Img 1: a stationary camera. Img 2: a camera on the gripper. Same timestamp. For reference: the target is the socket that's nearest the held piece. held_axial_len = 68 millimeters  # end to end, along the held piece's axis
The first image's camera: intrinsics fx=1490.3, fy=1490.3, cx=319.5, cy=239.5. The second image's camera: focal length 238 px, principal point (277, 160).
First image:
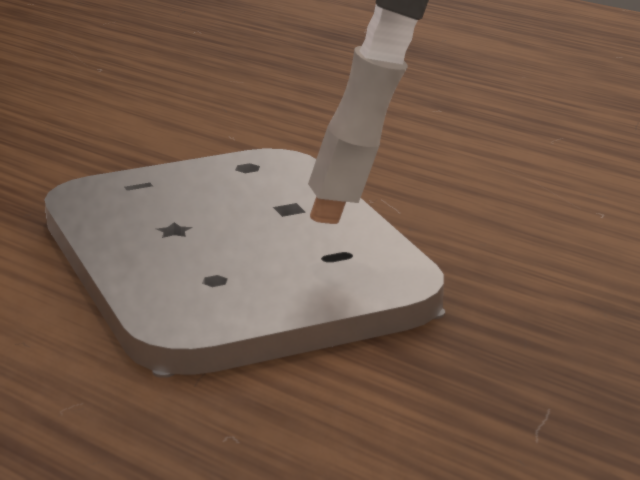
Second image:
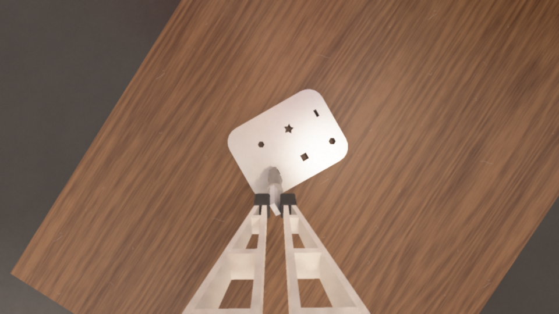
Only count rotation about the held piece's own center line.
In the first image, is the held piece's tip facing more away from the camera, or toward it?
Away
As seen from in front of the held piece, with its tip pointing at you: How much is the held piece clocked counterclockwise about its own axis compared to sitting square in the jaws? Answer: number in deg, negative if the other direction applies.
-28
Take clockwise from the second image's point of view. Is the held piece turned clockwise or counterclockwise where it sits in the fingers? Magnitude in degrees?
Counterclockwise, 28 degrees
